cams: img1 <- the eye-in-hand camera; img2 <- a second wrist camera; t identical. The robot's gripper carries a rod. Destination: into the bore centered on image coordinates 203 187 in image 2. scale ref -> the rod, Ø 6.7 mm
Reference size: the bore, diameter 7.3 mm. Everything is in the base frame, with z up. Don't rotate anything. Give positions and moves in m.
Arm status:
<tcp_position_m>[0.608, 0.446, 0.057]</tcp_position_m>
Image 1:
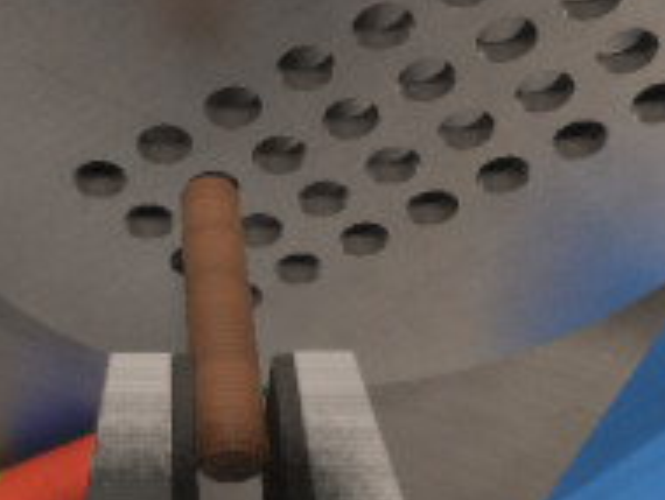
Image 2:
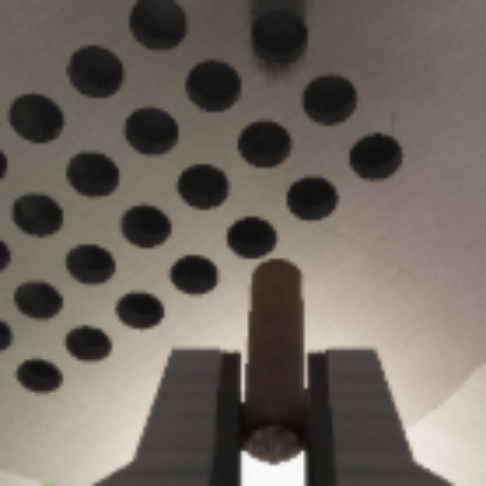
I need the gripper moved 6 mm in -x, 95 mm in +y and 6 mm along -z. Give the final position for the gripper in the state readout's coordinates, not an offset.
[0.602, 0.541, 0.051]
